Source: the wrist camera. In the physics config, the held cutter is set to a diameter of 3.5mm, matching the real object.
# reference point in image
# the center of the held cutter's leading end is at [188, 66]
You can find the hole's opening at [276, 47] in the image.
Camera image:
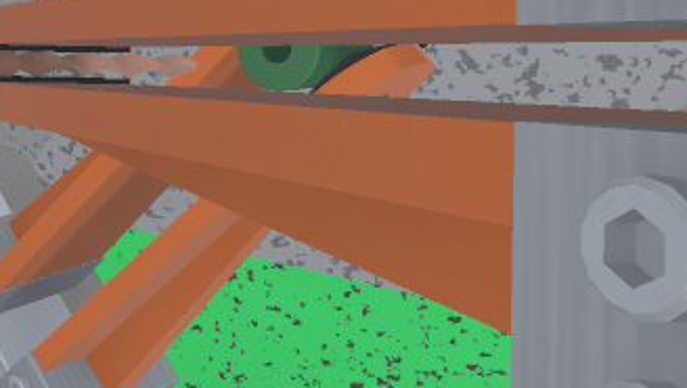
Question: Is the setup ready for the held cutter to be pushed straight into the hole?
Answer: Not yet. Tilt the held cutter's tail end 4 degrees down in the image and 6 degrees closer to the camera, pivoting on its leading end. Shift the held cutter 1.9 mm up in the image and 1.7 mm closer to the camera. Then slide it straight in.
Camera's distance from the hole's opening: 20.2 cm
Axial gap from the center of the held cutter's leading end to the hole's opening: 20.4 mm
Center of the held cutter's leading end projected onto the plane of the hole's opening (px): [267, 60]
